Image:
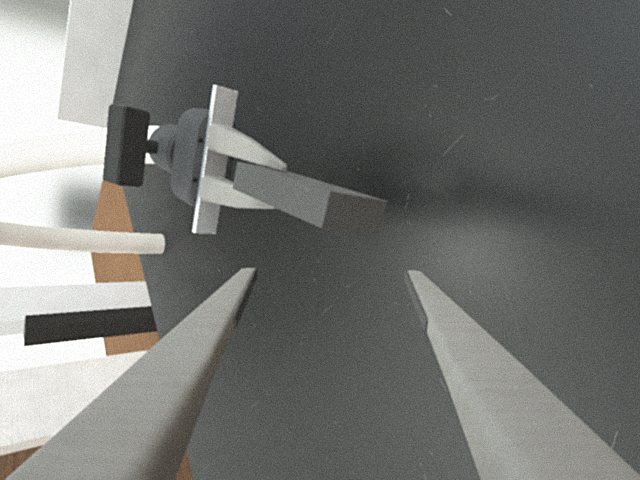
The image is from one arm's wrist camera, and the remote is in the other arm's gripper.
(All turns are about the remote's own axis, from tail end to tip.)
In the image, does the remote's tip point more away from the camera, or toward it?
toward
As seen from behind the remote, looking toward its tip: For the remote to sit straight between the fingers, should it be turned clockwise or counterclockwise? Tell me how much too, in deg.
2° clockwise
